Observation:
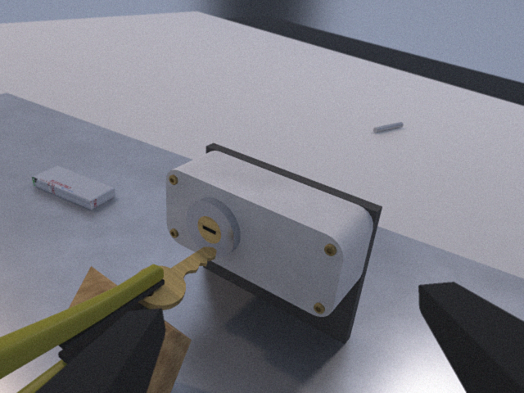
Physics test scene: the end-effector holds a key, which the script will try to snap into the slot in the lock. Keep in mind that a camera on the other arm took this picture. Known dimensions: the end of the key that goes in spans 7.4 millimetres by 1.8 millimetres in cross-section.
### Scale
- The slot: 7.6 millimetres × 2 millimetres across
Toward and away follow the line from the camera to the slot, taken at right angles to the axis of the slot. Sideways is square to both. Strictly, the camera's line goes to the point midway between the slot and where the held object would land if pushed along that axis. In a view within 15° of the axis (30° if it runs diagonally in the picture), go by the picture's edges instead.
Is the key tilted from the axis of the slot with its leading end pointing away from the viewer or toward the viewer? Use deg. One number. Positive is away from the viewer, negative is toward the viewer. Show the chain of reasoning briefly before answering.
If it were straight, the key would be seen about 51° from end-on
It's seen about 49° from end-on
Its tail end leans 51 - 49 = 2° toward the viewer, so its leading end points away from the viewer
Answer: 2

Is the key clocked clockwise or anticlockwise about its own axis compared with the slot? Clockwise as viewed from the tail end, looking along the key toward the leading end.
Clockwise

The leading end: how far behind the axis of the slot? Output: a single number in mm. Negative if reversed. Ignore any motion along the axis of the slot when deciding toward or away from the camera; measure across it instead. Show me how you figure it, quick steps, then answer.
Leading end at (214, 250), slot at (209, 229)
Gap along the axis ≈ 5.9 mm
Pushed straight in, it lands at (223, 243)
Its miss has a component of 3.5 px toward the viewer
Scale that way ≈ 1.48 px/mm
Offset = 3.5 / 1.48 = 2.4 mm
Answer: -2.4
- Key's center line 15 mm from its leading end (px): (190, 266)
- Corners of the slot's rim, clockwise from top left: (202, 224), (216, 231), (215, 235), (202, 228)
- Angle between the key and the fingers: 3°
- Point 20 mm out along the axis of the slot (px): (177, 250)
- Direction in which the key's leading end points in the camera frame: [0.56, -0.34, 0.75]
